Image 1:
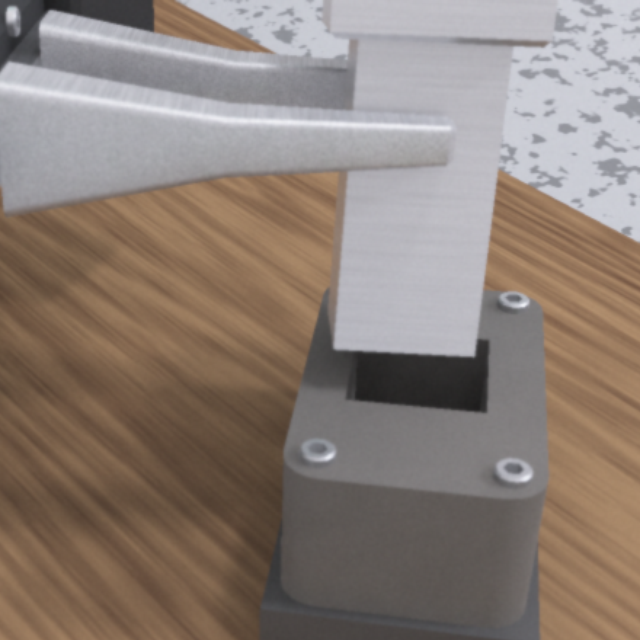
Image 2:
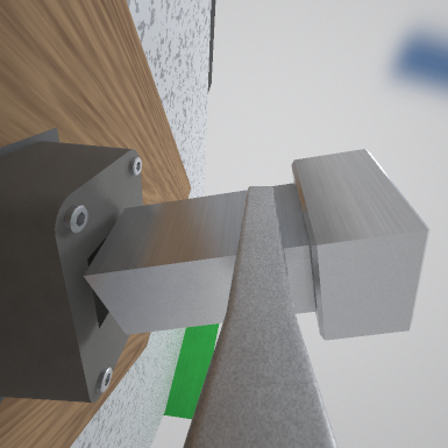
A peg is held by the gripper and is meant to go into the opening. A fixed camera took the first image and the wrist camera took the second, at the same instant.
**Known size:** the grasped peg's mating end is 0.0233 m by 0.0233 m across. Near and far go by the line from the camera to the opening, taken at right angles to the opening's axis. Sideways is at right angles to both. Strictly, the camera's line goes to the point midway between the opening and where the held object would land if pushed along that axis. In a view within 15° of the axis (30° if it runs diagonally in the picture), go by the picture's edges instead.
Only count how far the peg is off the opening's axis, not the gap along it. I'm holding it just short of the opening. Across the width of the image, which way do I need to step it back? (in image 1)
To the right.
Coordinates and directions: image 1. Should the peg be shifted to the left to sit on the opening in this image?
No
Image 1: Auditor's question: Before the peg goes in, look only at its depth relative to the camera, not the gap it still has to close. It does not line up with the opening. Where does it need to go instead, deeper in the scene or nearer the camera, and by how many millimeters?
Nearer the camera, 3.1 mm
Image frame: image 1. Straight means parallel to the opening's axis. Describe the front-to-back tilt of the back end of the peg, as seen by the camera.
Leaning away from the camera
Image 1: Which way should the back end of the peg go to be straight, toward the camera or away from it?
Toward the camera, by 15°.
